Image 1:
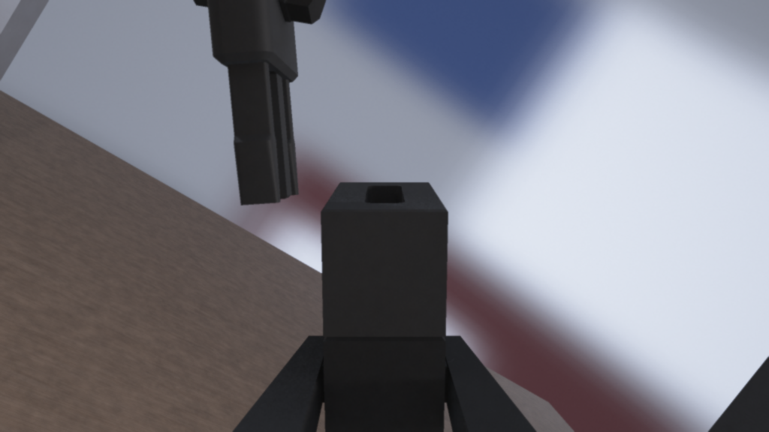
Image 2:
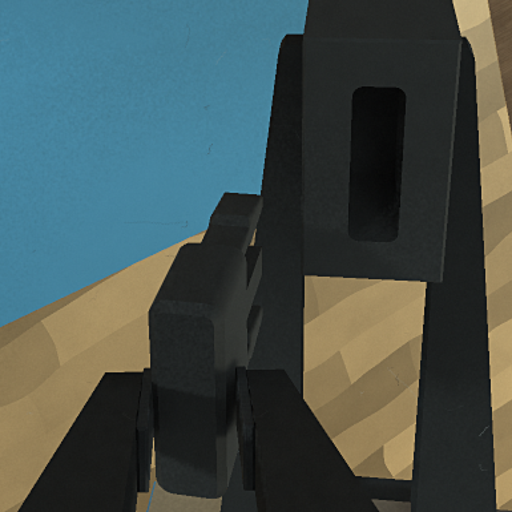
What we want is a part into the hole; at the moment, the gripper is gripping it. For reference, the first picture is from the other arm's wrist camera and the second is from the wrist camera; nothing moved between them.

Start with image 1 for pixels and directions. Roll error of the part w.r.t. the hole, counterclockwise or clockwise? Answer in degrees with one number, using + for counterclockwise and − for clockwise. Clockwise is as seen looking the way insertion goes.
0
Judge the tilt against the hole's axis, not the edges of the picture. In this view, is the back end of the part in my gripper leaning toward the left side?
Yes
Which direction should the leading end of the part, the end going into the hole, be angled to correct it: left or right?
left
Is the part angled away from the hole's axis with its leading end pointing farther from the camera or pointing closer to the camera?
Closer
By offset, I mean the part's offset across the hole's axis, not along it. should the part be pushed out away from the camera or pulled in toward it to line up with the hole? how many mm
pushed out away from the camera, 13 mm
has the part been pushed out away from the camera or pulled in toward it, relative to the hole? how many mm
pulled in toward the camera, 13 mm
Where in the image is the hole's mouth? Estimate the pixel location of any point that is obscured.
(384, 193)
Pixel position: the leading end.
(272, 199)
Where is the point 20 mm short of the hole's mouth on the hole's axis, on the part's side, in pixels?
(384, 86)
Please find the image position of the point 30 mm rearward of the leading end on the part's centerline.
(256, 12)
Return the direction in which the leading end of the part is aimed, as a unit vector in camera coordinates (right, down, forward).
[0.07, 0.99, 0.10]
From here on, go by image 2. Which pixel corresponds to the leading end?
(243, 256)
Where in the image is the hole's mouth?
(375, 167)
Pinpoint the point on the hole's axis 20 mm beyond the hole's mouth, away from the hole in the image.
(377, 245)
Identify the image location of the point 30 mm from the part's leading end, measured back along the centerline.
(198, 377)
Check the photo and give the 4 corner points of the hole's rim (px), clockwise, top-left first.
(352, 86), (406, 87), (397, 242), (347, 240)
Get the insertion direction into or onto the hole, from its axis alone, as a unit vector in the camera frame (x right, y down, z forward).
[0.14, -0.43, 0.89]
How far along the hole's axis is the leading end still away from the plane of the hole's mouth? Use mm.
1 mm
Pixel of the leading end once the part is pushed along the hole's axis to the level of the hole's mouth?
(244, 252)
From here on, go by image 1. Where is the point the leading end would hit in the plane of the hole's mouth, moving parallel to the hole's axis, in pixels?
(273, 205)
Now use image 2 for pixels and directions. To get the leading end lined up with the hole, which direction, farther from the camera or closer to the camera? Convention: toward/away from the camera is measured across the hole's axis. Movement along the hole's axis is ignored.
Closer
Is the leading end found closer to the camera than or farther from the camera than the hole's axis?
Farther
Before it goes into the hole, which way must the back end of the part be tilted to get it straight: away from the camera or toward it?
The back end must be tilted 4° away from the camera.
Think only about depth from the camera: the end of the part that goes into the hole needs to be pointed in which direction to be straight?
Toward the camera
